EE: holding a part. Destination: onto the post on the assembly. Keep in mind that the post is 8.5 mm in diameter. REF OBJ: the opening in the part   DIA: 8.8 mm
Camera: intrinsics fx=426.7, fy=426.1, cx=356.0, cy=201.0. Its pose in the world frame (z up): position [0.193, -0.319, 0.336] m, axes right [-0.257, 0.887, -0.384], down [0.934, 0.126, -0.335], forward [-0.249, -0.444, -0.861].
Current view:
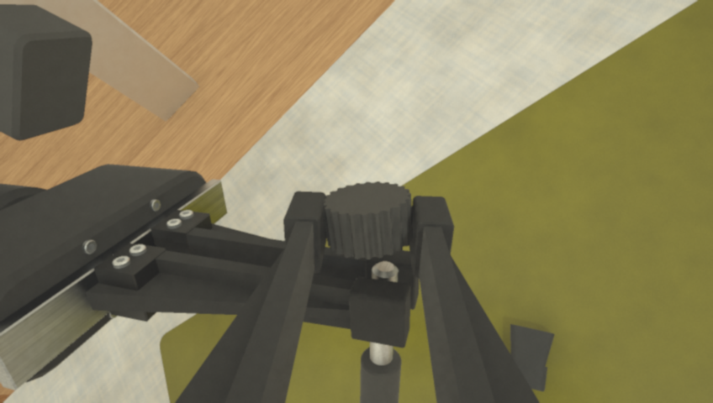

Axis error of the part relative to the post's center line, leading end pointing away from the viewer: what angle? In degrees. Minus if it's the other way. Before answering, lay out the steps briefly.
If it were straight, the part would be seen about 58° from end-on
It's seen about 63° from end-on
Its tail end leans 63 - 58 = 5° away from the viewer, so its leading end points toward the viewer
Answer: -5
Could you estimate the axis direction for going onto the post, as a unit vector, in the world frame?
[0.72, -0.09, -0.68]
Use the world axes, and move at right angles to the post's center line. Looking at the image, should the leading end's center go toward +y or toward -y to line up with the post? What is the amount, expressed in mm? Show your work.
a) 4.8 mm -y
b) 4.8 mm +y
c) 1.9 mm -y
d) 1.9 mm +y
Move to the right ≈ 5.2 mm, along [-0.21, 0.91, -0.35]
Move away from the viewer ≈ -0.2 mm, along [-0.66, -0.40, -0.64]
y: 5.2 × 0.91 + -0.2 × -0.4 = 4.8 mm
Answer: b
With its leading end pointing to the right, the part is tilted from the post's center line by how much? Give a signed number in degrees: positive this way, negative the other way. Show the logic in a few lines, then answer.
Leading end at [370, 237]
10 mm back along its center line: [367, 208]
If it were straight, that would be at [370, 209]
The difference has a component of 3.8 px to the left
At about 3.24 px/mm, that's 3.8 / 3.24 = 1.2 mm
Its tail end leans asin(1.2 / 10) = 7° that way, so its leading end points to the right
Answer: +7
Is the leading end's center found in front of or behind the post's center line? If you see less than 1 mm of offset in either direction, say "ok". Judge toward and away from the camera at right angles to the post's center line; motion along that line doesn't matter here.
ok
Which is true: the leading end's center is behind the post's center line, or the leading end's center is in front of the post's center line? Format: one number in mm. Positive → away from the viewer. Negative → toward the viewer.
+0.2
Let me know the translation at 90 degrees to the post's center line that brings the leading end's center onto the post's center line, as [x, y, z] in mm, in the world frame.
[-1.0, 4.8, -1.7]
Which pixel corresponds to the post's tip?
[385, 266]
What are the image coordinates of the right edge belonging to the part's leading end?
[410, 235]
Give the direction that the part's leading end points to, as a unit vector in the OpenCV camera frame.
[0.10, 0.92, 0.37]
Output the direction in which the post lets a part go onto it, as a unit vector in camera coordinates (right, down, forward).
[-0.01, 0.89, 0.45]
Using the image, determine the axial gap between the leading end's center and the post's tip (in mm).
10.8
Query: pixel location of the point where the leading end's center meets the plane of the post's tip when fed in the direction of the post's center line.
[369, 265]
